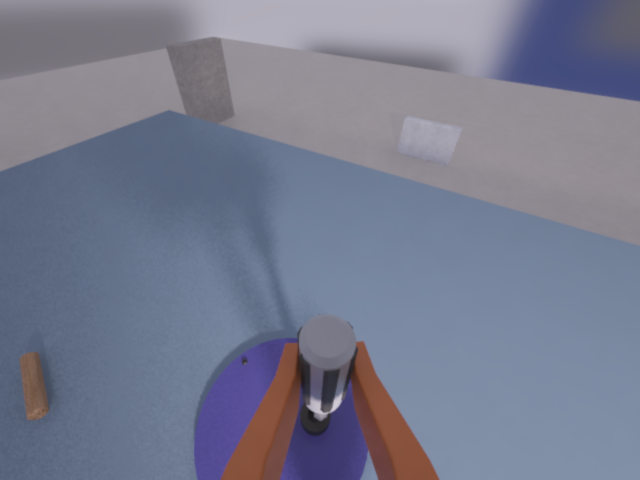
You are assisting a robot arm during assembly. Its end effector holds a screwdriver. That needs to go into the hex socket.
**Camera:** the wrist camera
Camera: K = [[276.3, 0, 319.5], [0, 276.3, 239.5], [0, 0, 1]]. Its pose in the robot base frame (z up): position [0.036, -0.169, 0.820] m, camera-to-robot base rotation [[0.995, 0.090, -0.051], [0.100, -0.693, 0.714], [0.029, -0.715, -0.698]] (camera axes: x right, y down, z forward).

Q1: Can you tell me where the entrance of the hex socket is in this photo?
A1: x=315, y=413

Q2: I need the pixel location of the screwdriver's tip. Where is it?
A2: x=320, y=412

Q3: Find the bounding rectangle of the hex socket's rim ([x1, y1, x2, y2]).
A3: [309, 405, 322, 421]

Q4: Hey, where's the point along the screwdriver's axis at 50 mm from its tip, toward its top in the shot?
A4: x=322, y=387

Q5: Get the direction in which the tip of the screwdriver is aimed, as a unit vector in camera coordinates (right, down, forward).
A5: [-0.03, 0.72, 0.70]

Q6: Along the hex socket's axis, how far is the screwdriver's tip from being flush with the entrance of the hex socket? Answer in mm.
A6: Can't tell exactly when looking along the axis: roughly 0 to 16 mm. A side view would help.

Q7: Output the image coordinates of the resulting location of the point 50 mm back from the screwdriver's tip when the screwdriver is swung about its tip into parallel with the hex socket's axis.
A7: x=323, y=387

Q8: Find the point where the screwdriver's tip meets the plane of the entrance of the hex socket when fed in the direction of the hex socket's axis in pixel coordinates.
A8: x=320, y=416

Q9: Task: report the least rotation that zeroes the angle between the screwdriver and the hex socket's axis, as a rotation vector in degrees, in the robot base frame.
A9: [0, 0, 0]

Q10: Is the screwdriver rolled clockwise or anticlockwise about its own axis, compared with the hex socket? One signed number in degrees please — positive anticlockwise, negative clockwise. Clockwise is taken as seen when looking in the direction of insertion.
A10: 0

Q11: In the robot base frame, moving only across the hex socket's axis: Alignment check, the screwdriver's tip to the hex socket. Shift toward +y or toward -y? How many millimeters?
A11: +y, 1.8 mm

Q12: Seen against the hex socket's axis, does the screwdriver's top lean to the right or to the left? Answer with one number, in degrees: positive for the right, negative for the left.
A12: 0

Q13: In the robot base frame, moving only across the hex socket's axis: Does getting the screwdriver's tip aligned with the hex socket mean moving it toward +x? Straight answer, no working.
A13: no

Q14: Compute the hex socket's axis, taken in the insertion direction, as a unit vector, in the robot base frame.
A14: [0.00, 0.00, -1.00]

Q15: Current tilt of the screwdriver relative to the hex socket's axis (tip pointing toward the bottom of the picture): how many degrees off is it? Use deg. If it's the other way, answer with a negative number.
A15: 0

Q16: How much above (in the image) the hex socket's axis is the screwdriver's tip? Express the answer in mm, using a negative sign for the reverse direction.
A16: -2.1

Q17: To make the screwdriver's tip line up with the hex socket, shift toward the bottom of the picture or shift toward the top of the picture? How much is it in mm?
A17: up, 2.1 mm
